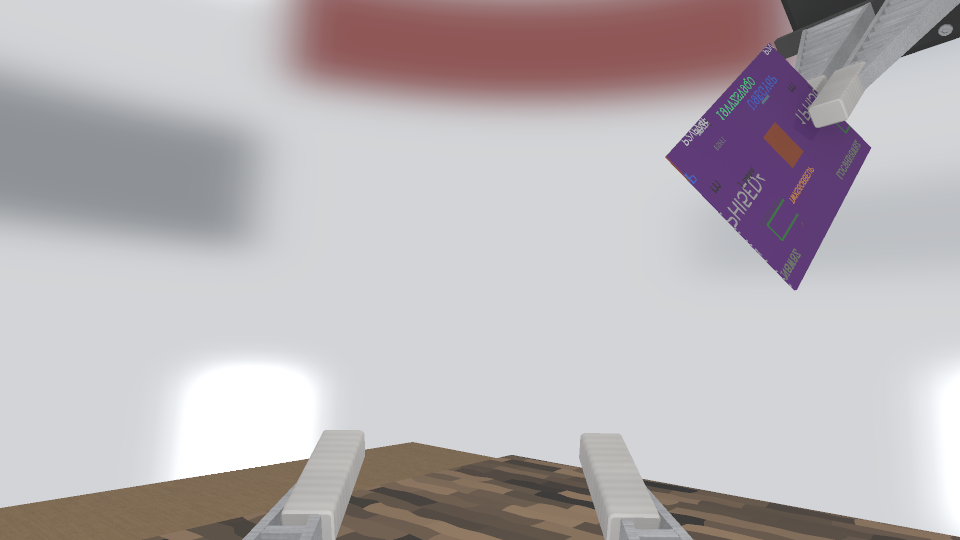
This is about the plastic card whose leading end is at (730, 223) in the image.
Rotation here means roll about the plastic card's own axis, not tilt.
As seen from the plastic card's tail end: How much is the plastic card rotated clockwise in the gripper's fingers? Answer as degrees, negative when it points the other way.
20
